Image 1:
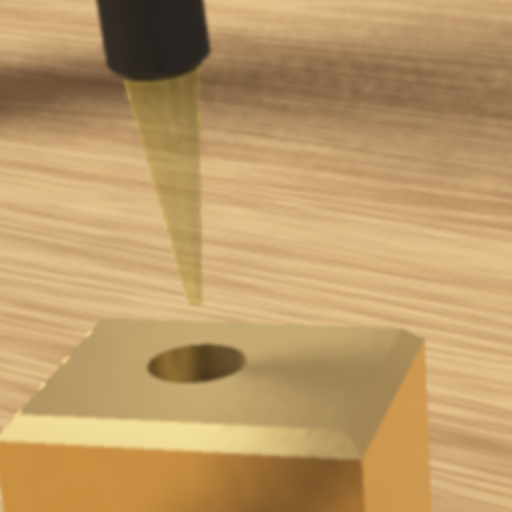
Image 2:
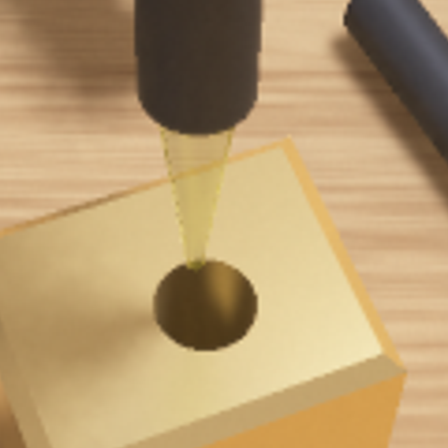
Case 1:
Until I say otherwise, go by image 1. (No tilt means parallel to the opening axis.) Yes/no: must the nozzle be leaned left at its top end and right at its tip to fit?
no

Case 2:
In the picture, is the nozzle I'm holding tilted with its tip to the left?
No

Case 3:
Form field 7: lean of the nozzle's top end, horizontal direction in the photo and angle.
Left, 3°

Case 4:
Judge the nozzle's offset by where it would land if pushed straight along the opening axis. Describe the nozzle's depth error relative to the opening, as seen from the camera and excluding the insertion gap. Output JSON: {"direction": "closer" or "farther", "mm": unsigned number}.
{"direction": "closer", "mm": 1.2}

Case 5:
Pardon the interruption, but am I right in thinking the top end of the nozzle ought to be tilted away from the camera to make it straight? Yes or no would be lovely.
Yes

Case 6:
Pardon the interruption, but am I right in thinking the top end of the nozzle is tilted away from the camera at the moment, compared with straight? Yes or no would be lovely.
No

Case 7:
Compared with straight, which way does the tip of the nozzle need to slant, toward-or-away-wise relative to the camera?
Toward the camera
